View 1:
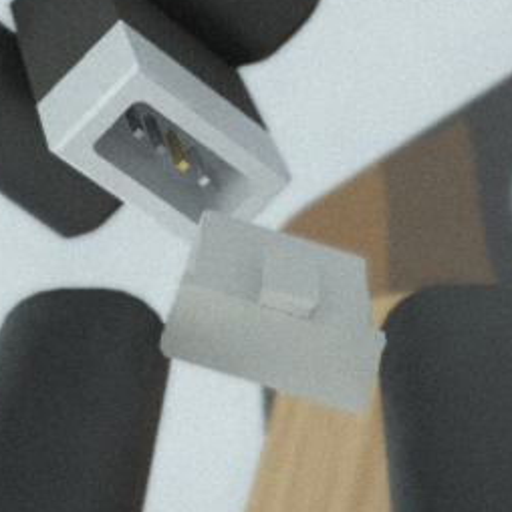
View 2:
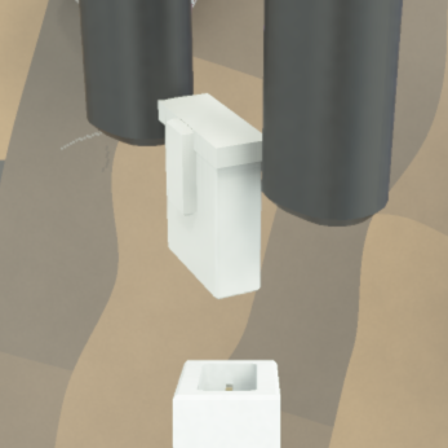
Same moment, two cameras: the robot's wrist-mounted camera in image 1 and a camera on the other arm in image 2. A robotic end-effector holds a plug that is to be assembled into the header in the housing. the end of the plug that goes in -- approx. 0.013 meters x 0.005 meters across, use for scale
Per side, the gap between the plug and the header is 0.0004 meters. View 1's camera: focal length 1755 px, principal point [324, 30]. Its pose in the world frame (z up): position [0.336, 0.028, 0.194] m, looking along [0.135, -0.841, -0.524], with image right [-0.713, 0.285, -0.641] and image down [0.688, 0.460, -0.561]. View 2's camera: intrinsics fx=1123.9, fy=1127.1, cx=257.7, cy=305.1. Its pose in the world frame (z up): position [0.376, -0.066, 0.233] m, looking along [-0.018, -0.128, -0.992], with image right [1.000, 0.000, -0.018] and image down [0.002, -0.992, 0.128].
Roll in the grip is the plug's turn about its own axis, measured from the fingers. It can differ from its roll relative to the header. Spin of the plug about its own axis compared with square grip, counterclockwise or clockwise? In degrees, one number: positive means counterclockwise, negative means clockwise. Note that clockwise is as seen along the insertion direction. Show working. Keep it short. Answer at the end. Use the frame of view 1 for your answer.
Across its leading end, its midline runs from [194, 236] to [356, 286]
Square in the fingers, that would run from [190, 262] to [361, 260]
So it's rolled about 19° clockwise
Answer: -19

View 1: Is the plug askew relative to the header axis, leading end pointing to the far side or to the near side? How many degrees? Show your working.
Leading end at [275, 261]
10 mm back along its center line: [273, 312]
If it were straight, that would be at [311, 340]
The difference has a component of 34.6 px to the near side
At about 10.81 px/mm, that's 34.6 / 10.81 = 3.2 mm
Its tail end leans asin(3.2 / 10) = 19° that way, so its leading end points to the far side
Answer: 19° to the far side

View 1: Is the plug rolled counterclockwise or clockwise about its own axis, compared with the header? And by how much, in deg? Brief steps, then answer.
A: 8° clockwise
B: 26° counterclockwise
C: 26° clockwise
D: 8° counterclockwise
Across its leading end, its midline runs from [194, 236] to [356, 286]
Matched to the header, that would run from [213, 205] to [336, 316]
So it's rolled about 26° counterclockwise
Answer: B

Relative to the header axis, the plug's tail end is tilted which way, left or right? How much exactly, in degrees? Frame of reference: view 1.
10° left

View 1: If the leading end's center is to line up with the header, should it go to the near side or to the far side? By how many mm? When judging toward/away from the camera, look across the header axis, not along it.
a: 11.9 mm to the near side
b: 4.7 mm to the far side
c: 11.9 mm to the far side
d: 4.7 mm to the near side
d

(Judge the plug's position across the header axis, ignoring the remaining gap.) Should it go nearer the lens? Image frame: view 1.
Yes

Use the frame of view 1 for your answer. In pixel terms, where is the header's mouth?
[176, 167]

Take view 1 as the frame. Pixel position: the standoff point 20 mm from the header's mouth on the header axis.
[235, 316]

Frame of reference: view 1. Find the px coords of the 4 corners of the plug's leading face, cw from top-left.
[204, 206], [367, 257], [345, 315], [184, 265]

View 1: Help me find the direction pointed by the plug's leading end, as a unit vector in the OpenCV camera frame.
[-0.01, -0.24, 0.97]

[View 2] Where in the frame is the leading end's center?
[212, 268]

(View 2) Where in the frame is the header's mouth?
[228, 376]

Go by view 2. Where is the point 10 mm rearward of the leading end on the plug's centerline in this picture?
[211, 179]

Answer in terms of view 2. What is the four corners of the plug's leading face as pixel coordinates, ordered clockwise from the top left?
[166, 247], [209, 239], [261, 291], [216, 301]

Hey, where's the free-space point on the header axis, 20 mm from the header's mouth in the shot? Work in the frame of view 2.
[227, 174]

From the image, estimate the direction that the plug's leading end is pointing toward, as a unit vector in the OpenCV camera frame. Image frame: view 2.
[-0.01, 0.87, 0.49]

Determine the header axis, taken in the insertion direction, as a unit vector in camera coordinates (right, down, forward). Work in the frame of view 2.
[0.00, 0.99, 0.14]

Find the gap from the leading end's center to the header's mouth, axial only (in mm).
10.1

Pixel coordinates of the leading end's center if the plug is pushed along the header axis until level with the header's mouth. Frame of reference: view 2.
[213, 364]

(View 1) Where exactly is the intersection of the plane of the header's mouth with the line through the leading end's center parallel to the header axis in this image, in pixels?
[243, 190]

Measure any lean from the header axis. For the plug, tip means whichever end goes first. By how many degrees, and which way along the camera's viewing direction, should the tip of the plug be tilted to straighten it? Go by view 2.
21° toward the camera

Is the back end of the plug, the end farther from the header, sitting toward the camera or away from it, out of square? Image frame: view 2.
Toward the camera

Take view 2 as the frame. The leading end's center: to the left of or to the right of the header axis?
Left

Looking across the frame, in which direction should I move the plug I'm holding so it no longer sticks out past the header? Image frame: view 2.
To the right.
